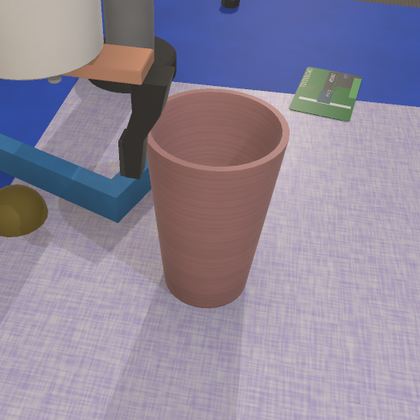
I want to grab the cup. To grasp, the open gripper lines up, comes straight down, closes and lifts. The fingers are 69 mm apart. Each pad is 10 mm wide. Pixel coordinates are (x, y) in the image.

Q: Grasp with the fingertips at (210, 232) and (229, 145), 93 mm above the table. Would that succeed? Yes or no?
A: Yes
